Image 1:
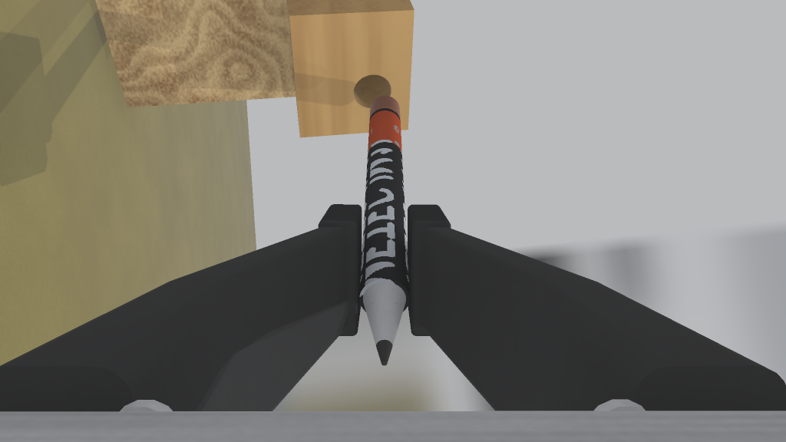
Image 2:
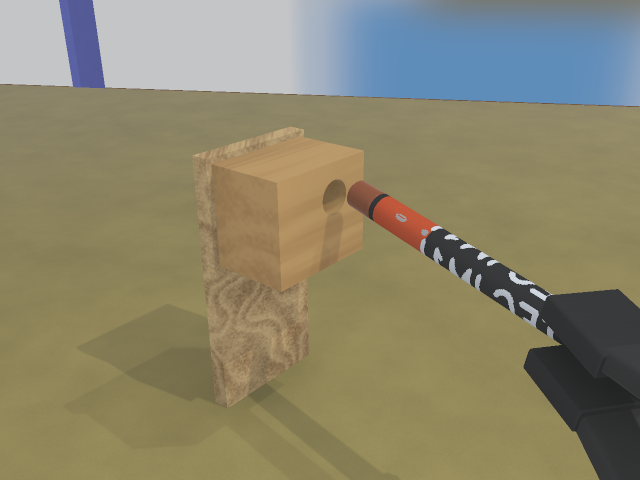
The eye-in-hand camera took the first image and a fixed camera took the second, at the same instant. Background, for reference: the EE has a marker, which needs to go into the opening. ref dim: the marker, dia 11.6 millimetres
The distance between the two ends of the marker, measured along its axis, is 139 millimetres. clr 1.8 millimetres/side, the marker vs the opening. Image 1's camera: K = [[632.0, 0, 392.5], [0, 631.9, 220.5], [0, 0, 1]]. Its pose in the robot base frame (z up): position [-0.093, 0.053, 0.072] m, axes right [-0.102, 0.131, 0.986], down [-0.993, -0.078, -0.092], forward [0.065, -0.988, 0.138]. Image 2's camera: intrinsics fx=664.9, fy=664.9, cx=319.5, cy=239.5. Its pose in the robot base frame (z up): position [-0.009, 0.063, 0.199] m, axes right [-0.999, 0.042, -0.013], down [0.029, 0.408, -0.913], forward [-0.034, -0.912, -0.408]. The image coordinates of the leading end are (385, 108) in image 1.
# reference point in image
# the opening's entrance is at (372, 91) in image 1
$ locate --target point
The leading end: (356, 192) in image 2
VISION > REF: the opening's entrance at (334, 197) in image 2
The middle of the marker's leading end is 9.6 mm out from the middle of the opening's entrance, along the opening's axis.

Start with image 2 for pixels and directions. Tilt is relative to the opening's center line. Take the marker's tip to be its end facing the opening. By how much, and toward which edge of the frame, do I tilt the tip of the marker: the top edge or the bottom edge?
13° toward the bottom edge

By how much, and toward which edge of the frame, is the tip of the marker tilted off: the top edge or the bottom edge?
13° toward the top edge

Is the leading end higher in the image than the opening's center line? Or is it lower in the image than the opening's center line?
higher

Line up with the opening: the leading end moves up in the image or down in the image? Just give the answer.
down

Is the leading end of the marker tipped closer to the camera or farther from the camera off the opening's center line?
farther

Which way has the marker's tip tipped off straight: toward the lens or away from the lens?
Away from the lens, by 7°.

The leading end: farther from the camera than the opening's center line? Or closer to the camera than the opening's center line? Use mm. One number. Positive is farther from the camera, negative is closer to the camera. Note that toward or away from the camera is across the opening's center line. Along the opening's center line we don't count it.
0

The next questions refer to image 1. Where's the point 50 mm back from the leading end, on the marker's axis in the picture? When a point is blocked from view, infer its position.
(384, 166)

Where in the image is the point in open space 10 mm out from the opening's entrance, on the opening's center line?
(376, 105)

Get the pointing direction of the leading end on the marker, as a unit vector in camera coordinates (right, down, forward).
[-0.01, -0.52, 0.85]

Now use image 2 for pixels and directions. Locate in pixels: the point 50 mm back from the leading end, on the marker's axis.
(447, 250)

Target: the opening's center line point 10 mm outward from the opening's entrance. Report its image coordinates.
(353, 202)

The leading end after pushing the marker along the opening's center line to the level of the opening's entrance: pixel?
(337, 187)

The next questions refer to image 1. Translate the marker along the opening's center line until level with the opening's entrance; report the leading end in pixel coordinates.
(381, 95)

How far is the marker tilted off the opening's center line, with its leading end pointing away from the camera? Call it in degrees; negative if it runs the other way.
13

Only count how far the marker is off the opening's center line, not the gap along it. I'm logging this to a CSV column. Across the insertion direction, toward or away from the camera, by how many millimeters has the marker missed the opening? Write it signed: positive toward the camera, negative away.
-3

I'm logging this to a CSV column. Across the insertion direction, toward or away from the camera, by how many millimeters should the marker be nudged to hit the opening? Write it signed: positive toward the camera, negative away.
3

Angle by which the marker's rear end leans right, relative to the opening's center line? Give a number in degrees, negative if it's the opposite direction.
-6

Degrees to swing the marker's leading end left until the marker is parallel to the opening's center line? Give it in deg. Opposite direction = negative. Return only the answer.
6
